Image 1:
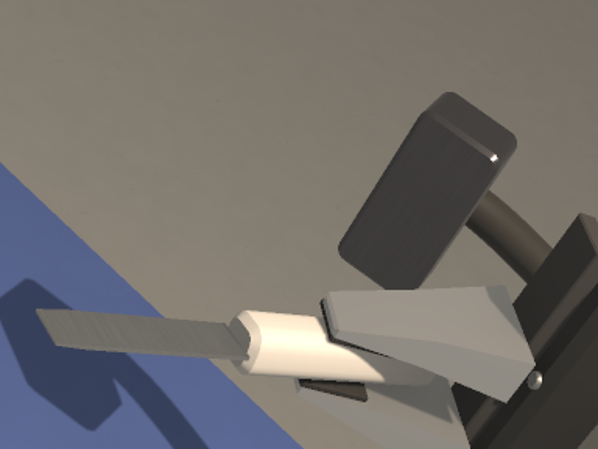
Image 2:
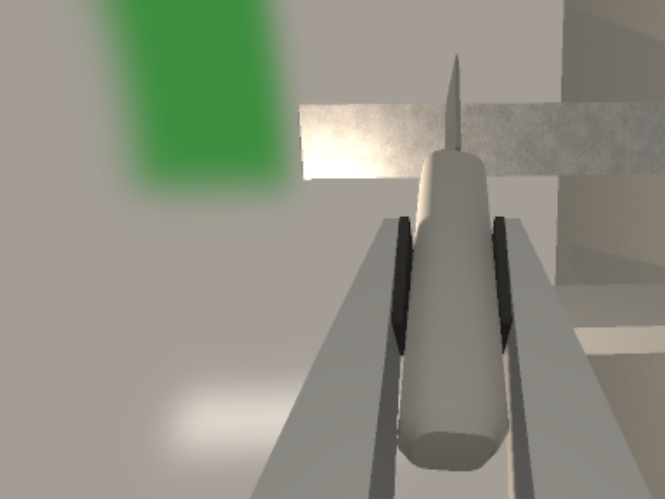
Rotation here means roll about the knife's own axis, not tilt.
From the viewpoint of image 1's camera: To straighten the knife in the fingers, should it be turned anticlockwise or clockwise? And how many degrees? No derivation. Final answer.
11° clockwise

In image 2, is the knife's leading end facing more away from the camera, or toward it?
Away

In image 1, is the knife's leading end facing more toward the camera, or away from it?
Toward
